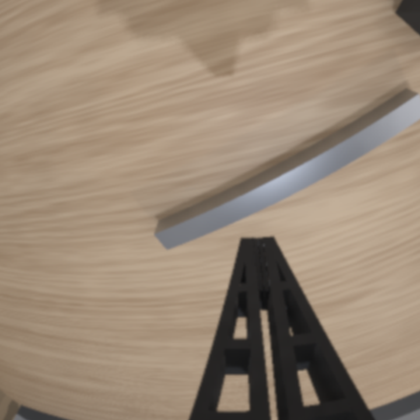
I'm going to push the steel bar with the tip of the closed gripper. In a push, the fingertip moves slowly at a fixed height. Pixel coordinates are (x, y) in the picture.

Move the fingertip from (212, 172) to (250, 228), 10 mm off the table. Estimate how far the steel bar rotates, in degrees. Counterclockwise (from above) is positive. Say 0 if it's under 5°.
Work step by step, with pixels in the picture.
In the picture, it goes mostly down.
The center of mass is at (289, 176).
The push's line passes left of the center of mass.
Pushing down, left of the center of mass, turns it counterclockwise.
Answer: 22
